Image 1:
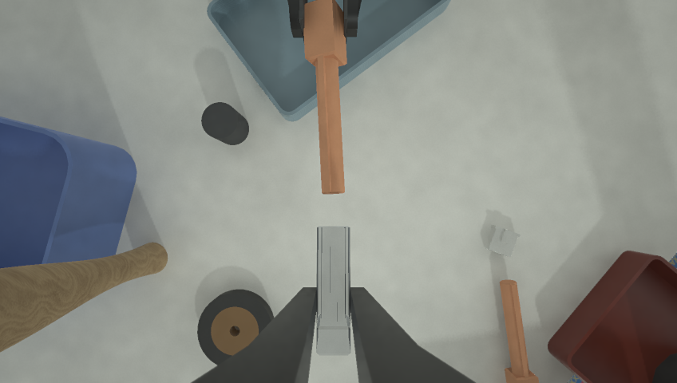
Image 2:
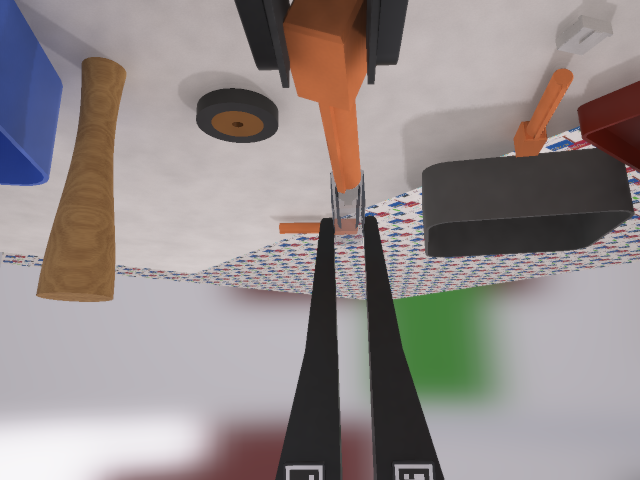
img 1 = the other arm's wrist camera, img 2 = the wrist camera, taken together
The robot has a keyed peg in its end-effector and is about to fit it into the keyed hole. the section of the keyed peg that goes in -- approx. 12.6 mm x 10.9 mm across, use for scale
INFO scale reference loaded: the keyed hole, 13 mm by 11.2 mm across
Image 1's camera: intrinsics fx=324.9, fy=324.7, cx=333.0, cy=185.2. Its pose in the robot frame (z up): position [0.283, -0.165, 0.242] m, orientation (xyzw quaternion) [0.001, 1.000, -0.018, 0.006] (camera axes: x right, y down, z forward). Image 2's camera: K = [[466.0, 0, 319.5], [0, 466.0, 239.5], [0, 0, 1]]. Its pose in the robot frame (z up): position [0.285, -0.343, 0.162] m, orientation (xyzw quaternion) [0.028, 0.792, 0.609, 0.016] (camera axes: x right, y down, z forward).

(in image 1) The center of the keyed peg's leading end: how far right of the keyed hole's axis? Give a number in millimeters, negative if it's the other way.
0.0

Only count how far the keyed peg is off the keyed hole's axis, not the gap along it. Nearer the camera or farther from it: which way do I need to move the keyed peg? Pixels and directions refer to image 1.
Farther from it.

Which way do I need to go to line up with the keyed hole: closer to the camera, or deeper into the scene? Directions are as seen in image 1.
Deeper into the scene.

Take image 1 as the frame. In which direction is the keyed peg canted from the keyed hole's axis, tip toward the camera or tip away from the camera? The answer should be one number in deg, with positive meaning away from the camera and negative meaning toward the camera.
+1

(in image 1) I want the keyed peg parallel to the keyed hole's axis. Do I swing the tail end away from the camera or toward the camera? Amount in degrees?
1 degree away

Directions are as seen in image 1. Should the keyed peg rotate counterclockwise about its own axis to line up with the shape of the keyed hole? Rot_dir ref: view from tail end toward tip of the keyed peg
yes

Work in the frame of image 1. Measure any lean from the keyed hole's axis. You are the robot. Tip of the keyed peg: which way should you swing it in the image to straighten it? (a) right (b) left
b

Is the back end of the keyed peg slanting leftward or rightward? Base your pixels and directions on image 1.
It slants leftward.
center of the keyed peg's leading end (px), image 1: (333, 193)
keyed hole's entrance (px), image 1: (333, 226)
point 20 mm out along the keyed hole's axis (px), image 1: (333, 184)
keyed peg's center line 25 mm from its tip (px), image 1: (330, 140)
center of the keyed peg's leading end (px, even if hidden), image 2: (347, 177)
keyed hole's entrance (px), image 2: (347, 189)
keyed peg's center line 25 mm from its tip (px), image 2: (343, 148)
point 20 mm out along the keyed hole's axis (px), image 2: (347, 167)
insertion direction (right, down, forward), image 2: [0.06, 0.31, 0.95]
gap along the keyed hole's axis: 15.5 mm
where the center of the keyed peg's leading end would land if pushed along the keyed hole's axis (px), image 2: (347, 193)
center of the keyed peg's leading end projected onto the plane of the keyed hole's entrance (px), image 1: (333, 226)

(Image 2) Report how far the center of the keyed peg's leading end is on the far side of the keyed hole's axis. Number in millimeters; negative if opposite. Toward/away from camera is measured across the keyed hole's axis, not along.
-2.1

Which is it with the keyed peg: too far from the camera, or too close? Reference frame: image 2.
Too close to the camera, 2.1 mm.
